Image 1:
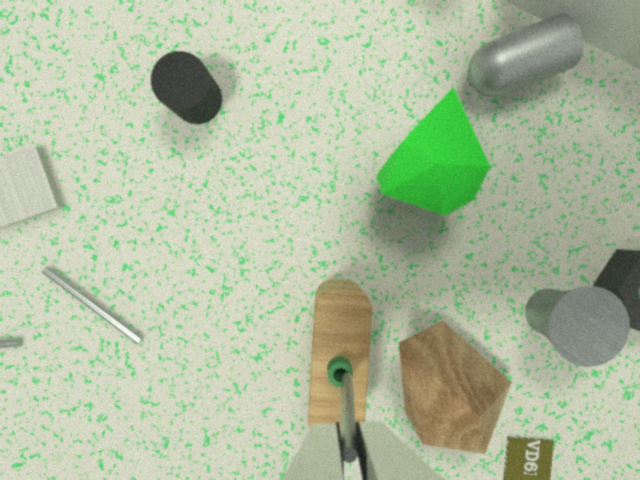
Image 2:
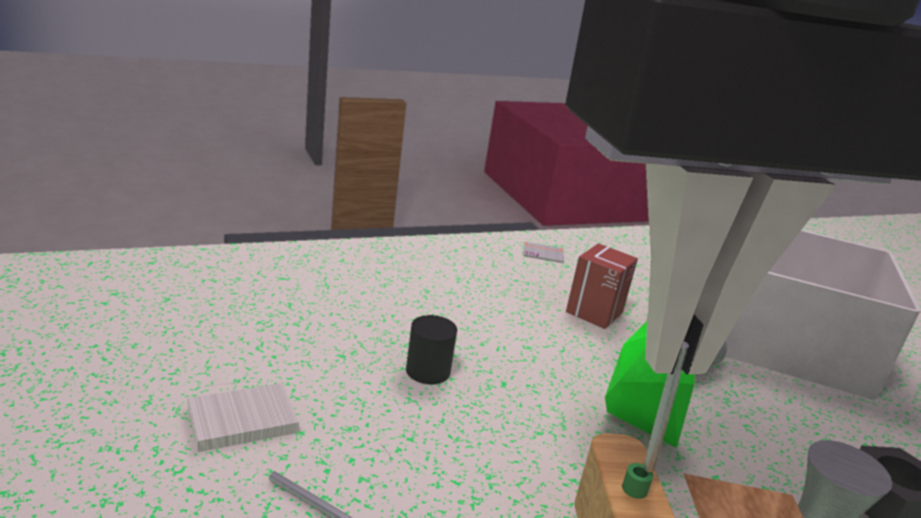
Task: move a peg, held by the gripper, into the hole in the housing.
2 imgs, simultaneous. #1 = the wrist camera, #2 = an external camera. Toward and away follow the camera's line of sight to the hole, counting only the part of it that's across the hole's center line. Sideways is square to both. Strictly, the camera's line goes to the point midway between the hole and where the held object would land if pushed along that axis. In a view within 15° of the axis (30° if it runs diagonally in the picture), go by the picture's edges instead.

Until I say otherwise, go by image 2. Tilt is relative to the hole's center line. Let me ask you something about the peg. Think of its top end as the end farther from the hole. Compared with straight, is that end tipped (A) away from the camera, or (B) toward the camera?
B
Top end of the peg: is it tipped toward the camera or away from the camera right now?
toward
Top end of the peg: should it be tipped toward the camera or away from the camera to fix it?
away
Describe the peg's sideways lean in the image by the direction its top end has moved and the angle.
Left, 2°
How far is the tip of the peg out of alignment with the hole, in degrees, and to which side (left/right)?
2 degrees, right
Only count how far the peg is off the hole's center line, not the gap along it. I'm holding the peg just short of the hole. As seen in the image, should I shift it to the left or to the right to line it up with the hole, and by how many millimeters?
To the left, 3 mm
